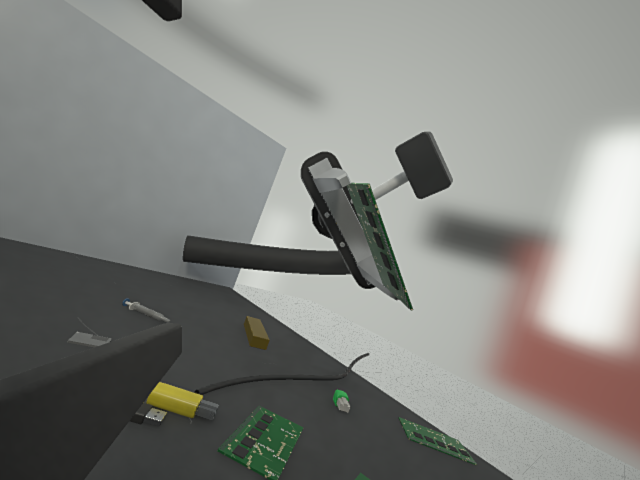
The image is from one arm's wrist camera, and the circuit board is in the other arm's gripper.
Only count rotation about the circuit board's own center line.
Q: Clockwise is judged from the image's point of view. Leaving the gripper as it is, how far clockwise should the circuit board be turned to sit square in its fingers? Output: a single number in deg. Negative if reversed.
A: -5.4
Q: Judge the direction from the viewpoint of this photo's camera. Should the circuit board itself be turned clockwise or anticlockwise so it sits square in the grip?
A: anticlockwise
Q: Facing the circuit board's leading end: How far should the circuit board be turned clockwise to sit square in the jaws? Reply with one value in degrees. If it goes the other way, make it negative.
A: -5.4
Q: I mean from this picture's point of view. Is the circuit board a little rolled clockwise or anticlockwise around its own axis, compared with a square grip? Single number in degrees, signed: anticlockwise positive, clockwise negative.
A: -5.4
